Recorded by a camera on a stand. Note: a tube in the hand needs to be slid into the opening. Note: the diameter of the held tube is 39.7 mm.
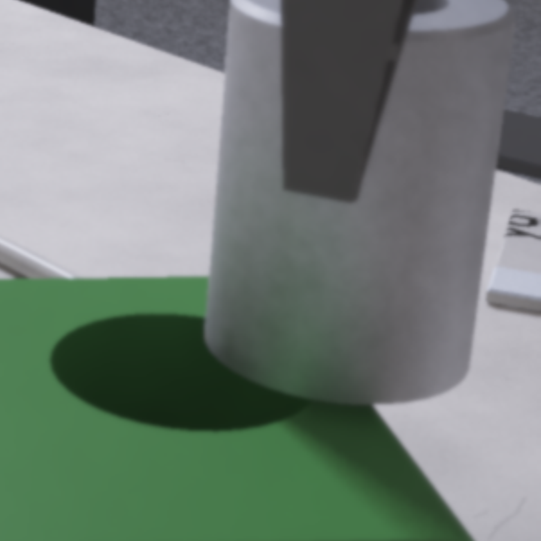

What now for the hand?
Move the tube 22.4 mm to the left and 10.9 mm nearer to the camera. Then push it straight in.
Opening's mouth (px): (181, 368)
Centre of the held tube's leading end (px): (334, 345)
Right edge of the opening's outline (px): (317, 385)
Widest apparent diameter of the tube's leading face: 266 px
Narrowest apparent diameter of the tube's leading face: 106 px
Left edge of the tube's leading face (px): (205, 330)
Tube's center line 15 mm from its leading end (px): (344, 256)
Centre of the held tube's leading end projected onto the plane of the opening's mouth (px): (333, 356)
